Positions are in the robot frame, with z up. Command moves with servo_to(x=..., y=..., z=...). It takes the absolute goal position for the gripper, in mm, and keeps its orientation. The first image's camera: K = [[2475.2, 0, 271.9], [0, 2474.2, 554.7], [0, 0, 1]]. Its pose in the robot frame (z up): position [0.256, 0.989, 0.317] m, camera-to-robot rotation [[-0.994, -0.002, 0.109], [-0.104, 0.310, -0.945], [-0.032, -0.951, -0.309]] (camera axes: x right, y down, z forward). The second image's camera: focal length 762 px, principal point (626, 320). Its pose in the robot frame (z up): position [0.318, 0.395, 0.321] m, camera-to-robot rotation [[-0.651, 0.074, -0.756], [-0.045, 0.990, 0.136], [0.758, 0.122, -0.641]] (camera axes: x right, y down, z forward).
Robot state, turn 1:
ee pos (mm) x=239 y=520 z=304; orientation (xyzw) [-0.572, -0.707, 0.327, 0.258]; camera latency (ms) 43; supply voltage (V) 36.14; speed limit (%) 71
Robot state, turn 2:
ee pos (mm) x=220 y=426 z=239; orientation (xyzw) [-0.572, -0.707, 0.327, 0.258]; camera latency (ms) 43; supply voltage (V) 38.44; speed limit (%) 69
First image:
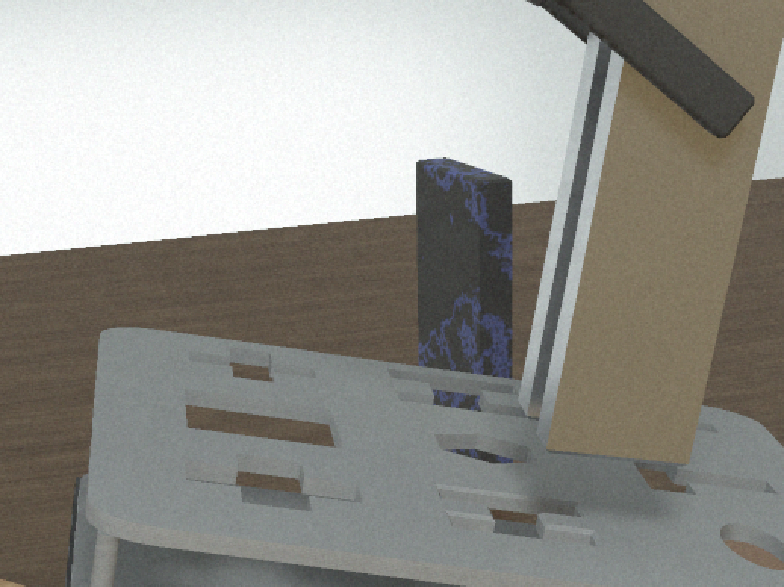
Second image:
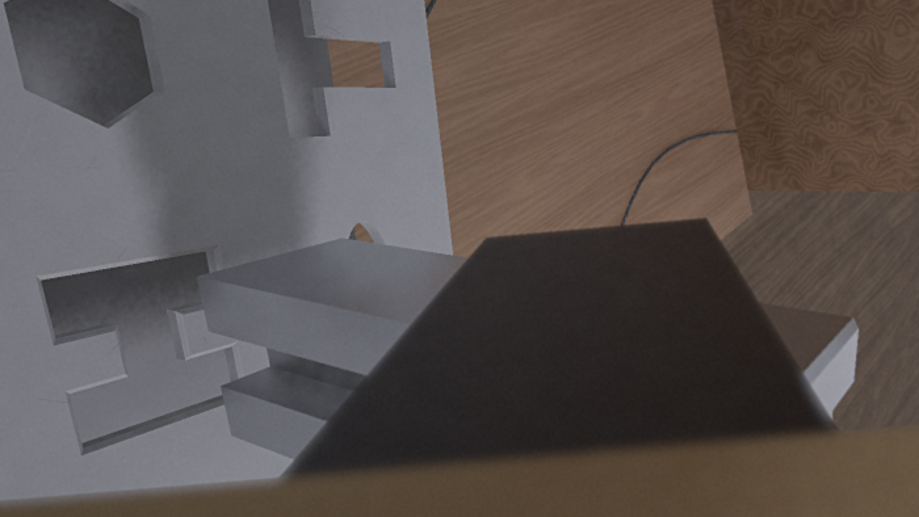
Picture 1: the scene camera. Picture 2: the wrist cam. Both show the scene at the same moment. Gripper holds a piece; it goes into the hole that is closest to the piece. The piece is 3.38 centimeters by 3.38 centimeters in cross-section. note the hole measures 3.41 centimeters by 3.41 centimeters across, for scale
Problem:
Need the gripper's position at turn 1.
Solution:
x=239 y=520 z=304
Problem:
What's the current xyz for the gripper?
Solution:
x=220 y=426 z=239
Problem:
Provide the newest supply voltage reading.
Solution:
38.44 V
